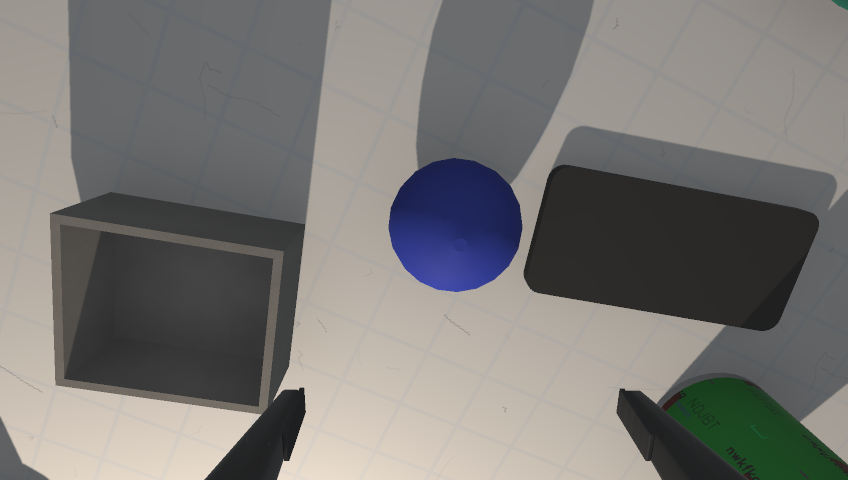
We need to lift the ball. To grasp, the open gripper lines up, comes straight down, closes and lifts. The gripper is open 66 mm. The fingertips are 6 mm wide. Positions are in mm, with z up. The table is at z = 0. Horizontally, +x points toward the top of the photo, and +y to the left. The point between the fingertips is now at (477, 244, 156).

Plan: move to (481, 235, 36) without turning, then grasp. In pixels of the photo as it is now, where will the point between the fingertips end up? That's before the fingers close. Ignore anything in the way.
(458, 228)

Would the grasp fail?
No

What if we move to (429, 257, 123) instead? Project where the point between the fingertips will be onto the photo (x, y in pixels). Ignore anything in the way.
(403, 472)

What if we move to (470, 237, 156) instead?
(492, 426)

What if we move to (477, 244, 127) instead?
(452, 334)

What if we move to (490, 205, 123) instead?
(595, 282)

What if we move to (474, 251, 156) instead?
(425, 411)
